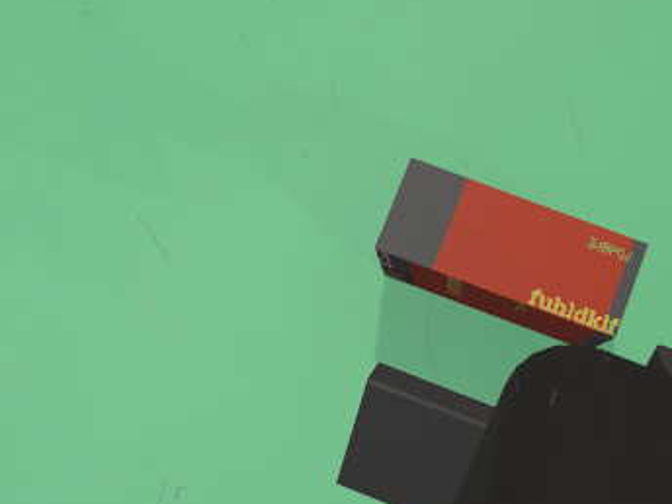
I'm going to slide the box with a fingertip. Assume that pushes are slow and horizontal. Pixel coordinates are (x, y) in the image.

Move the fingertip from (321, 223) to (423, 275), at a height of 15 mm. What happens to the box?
It slides, and turns counterclockwise by about 15° (seen from above).
